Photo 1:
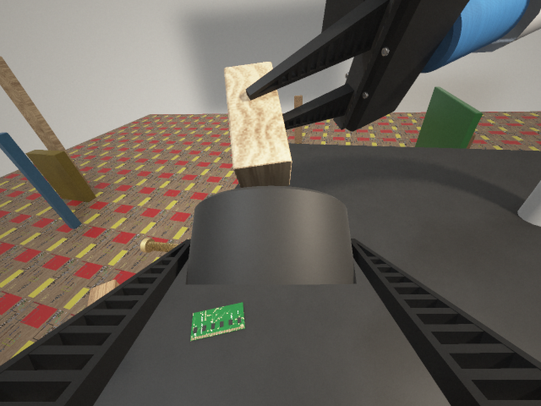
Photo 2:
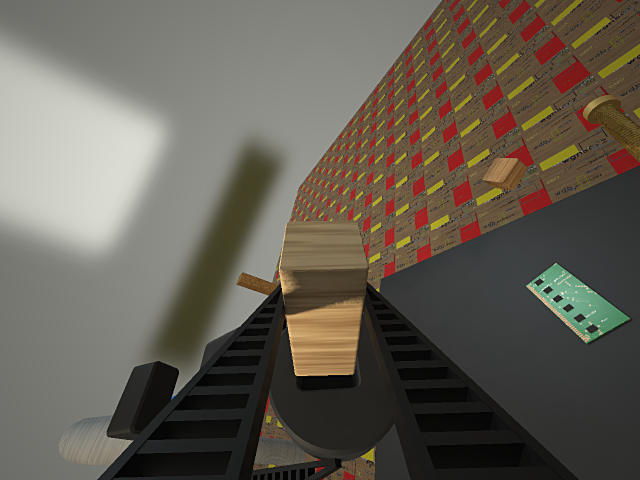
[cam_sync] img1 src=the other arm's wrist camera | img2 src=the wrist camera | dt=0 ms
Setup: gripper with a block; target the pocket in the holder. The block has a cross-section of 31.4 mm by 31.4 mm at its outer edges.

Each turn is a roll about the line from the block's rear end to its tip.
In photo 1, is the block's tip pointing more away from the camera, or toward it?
toward
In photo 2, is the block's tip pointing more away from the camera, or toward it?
away
